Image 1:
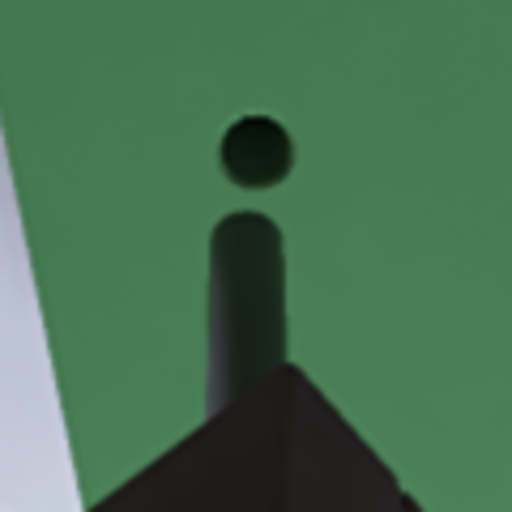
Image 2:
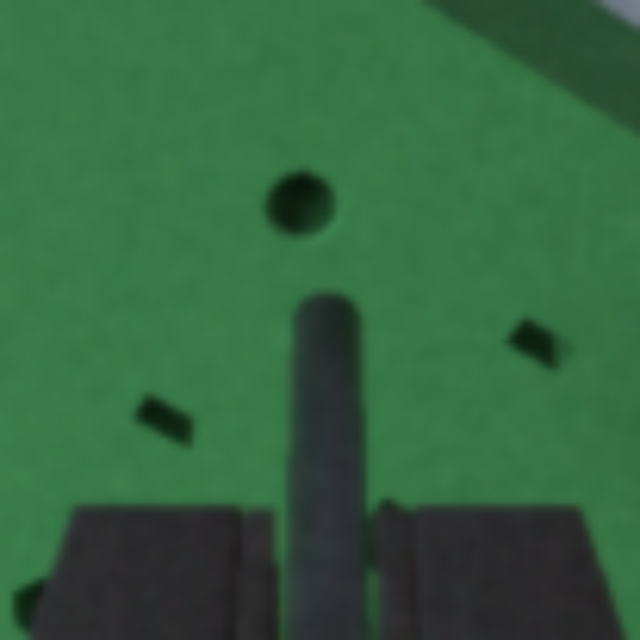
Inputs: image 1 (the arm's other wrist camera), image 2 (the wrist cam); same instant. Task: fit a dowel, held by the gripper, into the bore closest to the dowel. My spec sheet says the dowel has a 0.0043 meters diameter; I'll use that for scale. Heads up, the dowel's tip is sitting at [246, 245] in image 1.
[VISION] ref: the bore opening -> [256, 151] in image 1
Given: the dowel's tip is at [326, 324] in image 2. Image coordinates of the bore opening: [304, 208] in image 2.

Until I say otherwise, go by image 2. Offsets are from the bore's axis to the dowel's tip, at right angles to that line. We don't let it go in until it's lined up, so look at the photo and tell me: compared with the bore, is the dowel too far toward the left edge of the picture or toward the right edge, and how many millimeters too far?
Toward the right edge, 2 mm
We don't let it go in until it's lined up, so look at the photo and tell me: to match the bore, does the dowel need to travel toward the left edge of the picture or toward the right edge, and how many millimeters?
Toward the left edge, 2 mm
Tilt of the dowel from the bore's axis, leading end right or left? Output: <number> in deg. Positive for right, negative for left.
-0.7
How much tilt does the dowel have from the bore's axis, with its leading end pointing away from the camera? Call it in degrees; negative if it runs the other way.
1.3
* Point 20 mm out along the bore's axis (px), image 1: [266, 285]
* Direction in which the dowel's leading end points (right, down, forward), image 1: [0.00, -0.60, 0.80]
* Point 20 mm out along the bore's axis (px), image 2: [297, 340]
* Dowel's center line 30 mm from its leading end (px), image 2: [326, 573]
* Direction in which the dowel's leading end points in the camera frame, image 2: [0.00, -0.60, 0.80]
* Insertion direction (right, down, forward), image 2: [0.01, -0.62, 0.79]
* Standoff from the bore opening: 18 mm
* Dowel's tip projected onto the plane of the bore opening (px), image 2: [330, 208]
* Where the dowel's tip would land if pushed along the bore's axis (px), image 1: [238, 130]
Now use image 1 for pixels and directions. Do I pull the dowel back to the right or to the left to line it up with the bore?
right
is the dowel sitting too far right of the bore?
no
